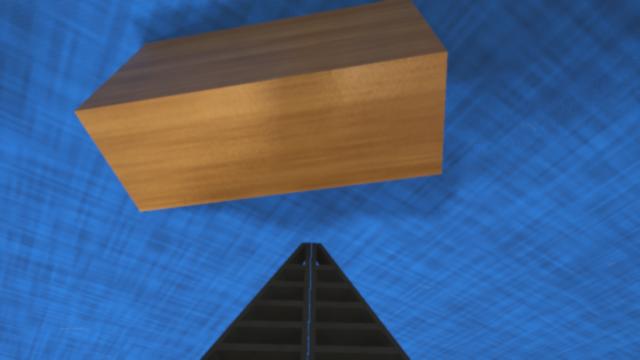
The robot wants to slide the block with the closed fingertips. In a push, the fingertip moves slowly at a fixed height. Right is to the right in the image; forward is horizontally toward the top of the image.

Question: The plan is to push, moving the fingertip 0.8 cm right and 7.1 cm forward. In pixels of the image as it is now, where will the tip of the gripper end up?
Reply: (338, 73)

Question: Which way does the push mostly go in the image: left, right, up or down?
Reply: up

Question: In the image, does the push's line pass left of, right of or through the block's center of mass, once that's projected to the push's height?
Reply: Right of it

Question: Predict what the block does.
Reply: It slides, and turns counterclockwise by about 30° (seen from above).

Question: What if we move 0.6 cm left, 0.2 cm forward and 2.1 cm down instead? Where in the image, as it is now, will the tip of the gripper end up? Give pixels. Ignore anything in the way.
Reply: (297, 208)

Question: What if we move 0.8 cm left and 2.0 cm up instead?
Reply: (285, 295)

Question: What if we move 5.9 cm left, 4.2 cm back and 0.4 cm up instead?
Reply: (179, 317)

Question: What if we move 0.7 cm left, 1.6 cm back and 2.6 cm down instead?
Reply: (298, 230)

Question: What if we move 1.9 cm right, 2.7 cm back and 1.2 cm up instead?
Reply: (359, 319)

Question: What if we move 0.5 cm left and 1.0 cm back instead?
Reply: (300, 268)
